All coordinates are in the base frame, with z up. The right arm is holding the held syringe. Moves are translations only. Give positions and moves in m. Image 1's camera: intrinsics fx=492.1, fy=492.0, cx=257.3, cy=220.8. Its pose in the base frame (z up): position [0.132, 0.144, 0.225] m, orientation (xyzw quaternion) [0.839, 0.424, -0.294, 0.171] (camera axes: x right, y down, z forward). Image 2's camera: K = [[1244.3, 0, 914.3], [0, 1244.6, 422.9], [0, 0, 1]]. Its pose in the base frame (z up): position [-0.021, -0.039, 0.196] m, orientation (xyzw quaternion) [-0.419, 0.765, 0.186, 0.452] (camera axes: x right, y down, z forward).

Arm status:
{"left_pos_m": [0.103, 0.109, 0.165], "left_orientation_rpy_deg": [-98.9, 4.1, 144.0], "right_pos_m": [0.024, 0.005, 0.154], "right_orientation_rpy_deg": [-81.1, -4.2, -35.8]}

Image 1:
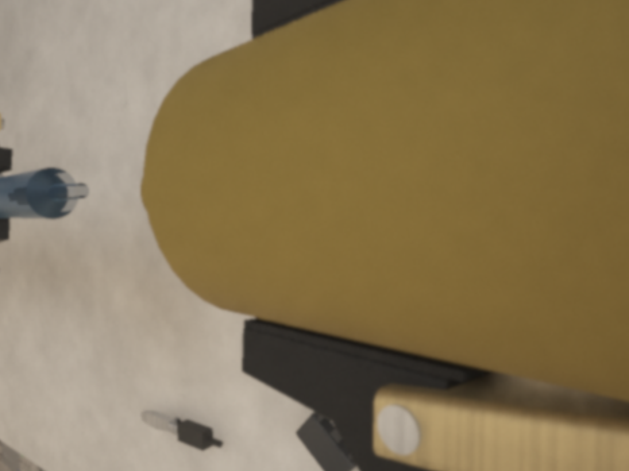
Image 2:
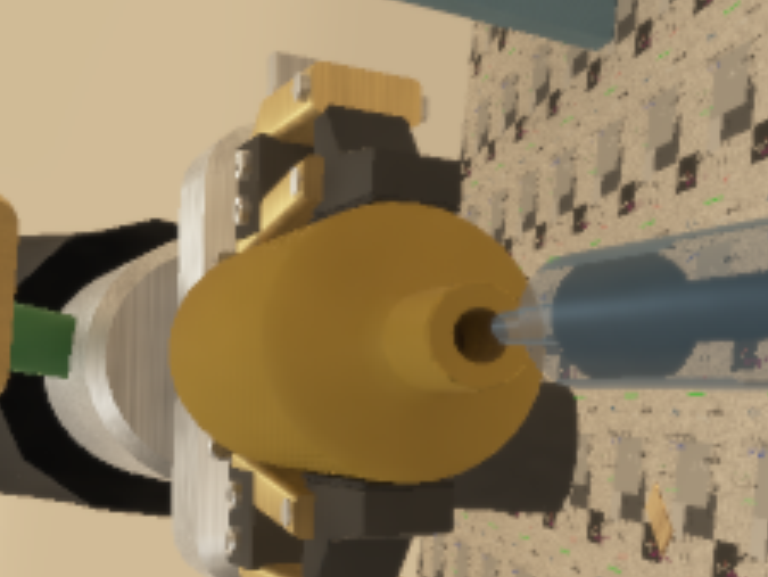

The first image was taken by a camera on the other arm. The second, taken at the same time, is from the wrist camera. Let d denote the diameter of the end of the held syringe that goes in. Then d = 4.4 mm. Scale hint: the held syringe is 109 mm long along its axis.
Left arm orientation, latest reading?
[-98.9, 4.1, 144.0]

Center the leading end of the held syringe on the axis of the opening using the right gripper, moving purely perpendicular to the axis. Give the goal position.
[0.026, 0.005, 0.147]

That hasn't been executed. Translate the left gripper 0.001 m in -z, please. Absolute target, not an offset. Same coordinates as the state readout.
[0.103, 0.109, 0.164]
